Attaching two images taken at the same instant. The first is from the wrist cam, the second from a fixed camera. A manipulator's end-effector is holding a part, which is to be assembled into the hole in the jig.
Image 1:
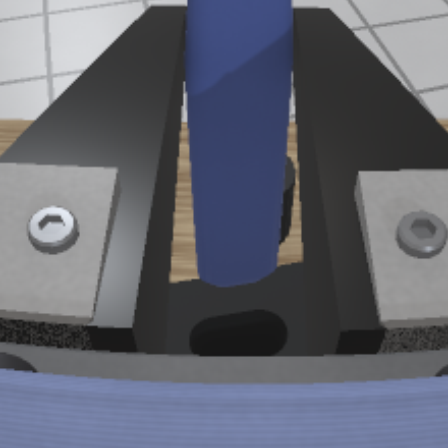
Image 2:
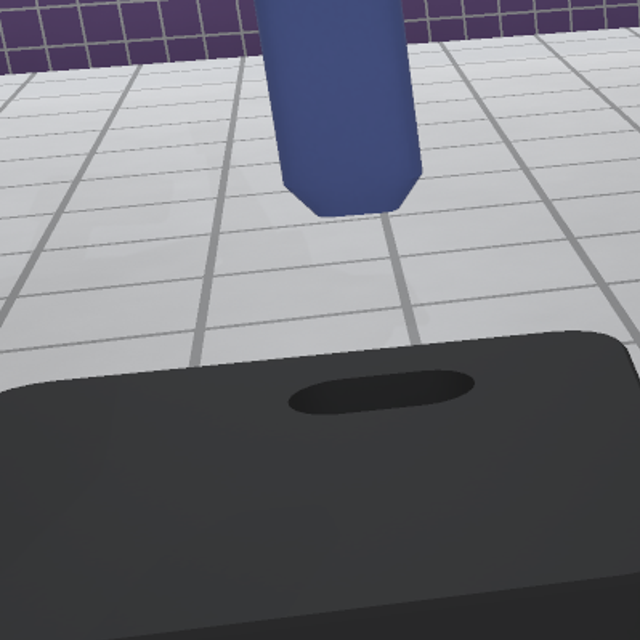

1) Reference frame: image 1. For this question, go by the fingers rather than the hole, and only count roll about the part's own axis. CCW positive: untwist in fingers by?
-12°
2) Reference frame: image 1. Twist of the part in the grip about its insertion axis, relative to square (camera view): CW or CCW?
CCW
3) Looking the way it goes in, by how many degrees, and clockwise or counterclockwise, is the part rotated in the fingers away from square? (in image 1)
It's rotated 12° counterclockwise away from square.
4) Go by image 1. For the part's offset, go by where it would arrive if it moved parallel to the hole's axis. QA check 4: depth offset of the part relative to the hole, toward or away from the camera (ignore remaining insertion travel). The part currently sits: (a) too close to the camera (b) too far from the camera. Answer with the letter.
b
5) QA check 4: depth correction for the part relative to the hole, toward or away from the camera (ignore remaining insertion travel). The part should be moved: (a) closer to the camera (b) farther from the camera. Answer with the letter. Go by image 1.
a
